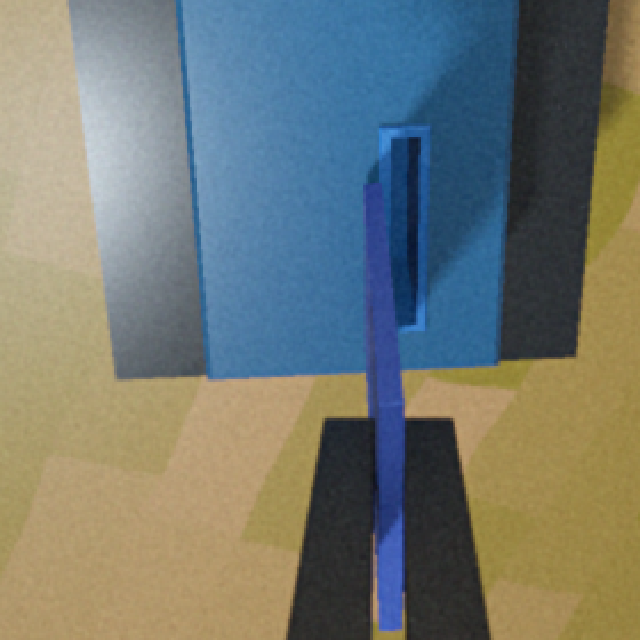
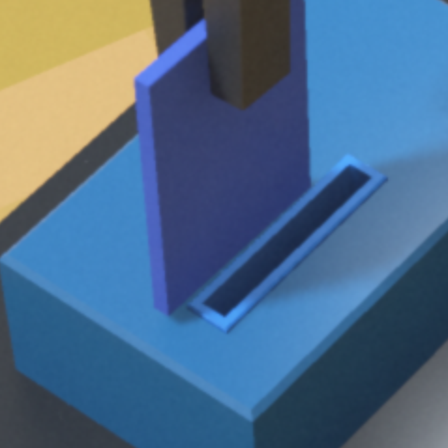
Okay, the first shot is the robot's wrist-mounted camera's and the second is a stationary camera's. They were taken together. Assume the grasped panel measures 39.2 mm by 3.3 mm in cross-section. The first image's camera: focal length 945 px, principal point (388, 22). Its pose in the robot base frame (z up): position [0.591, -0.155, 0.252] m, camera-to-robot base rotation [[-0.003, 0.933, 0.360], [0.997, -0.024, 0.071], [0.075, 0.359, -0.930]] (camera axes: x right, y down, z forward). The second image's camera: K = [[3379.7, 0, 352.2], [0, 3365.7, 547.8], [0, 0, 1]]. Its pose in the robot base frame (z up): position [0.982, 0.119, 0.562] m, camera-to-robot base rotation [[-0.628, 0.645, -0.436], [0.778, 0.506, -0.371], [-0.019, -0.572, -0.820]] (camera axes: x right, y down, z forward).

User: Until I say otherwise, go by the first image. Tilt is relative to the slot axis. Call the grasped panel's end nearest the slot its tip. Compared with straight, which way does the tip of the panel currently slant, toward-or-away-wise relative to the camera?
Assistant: Away from the camera
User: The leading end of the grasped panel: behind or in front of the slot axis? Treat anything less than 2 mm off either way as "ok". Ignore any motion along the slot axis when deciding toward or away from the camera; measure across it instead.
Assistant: behind
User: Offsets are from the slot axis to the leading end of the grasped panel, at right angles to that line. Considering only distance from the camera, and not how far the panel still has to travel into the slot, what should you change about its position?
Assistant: Move it closer to the camera
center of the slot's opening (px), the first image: (404, 235)
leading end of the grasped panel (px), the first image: (373, 274)
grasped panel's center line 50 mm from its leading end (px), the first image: (388, 483)
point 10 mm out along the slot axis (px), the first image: (409, 267)
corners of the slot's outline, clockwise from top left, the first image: (390, 138), (420, 137), (417, 324), (389, 326)
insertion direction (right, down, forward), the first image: [-0.07, -0.36, 0.93]
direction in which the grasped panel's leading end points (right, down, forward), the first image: [-0.06, -0.33, 0.94]
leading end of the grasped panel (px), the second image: (233, 247)
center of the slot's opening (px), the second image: (288, 239)
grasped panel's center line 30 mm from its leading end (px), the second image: (226, 129)
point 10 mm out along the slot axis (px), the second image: (286, 202)
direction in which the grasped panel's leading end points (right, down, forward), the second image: [0.01, 0.60, 0.80]
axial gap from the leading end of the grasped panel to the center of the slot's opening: 0.8 mm
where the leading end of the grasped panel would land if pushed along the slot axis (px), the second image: (233, 250)
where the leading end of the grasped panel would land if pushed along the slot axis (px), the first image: (372, 272)
